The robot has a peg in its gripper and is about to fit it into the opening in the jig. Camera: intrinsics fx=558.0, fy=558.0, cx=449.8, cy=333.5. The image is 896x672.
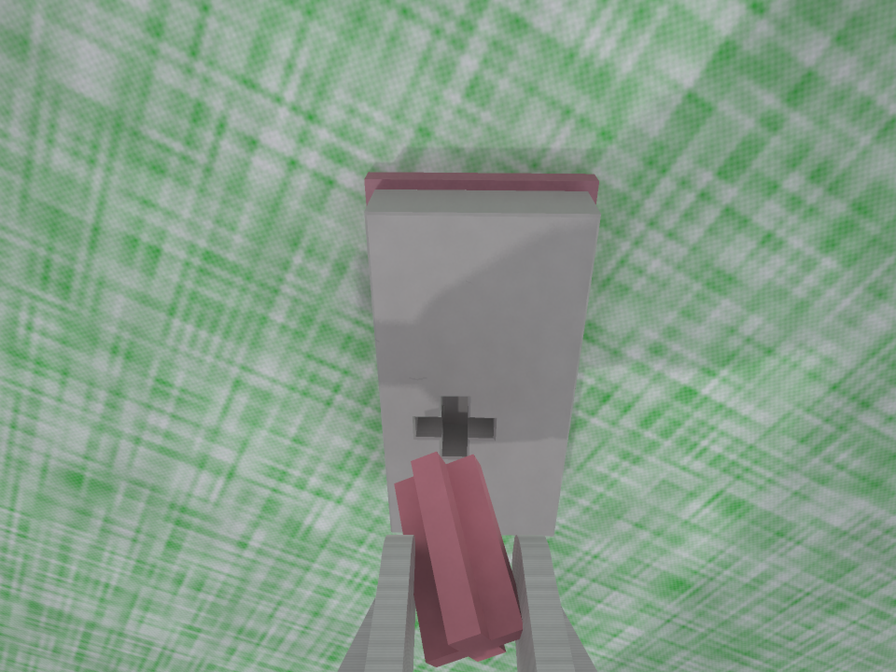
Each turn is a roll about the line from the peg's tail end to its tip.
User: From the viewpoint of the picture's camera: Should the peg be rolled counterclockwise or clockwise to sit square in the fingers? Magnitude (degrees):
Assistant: 18 deg clockwise
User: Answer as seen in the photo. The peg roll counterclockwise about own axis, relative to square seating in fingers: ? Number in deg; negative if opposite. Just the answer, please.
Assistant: 18
